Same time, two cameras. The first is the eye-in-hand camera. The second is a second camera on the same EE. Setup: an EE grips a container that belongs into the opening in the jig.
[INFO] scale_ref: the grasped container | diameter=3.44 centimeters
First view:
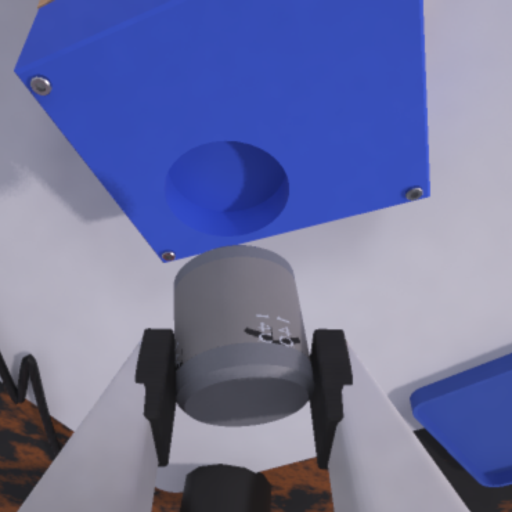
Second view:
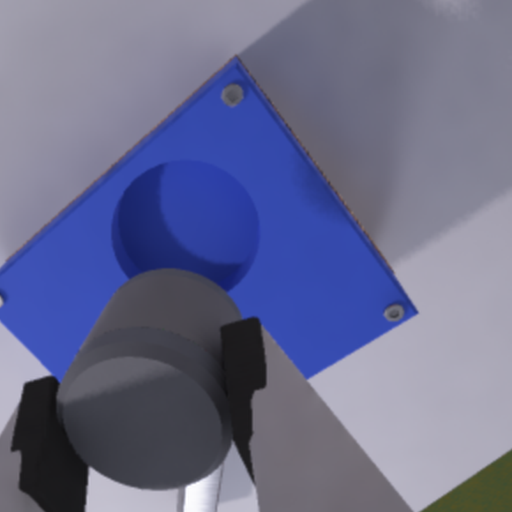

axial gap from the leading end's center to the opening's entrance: 45.1 mm

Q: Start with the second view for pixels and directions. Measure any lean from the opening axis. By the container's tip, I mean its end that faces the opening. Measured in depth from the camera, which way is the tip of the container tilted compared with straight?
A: Toward the camera

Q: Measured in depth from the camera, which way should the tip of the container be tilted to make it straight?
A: Away from the camera

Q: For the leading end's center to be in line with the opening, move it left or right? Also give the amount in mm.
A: left, 2.4 mm

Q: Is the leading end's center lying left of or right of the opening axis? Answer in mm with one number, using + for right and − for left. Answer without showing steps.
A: 2.4
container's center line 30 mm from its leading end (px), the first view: [243, 374]
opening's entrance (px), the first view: [226, 194]
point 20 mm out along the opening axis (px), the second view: [179, 258]

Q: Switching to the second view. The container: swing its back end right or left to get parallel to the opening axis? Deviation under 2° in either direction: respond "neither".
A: right

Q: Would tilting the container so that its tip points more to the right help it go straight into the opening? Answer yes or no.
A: no
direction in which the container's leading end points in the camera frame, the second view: [0.23, -0.49, 0.84]
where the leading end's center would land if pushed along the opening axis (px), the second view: [186, 267]
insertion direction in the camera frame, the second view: [0.15, -0.46, 0.87]
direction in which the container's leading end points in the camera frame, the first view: [-0.07, -0.85, 0.52]

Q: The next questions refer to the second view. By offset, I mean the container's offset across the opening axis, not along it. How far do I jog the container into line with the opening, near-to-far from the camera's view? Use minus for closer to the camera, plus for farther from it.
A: -9.5 mm

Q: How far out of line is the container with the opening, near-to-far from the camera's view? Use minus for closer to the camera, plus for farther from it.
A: +9.5 mm
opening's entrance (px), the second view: [184, 236]
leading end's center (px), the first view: [233, 280]
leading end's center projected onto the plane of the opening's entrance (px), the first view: [234, 172]
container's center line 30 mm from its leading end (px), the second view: [148, 403]
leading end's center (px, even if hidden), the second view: [173, 332]
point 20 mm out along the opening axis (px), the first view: [225, 237]

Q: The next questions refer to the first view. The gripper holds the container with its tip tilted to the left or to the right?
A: The tip is tilted to the left.

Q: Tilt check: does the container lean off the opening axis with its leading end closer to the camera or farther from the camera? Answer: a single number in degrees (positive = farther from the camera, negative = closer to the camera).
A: 0
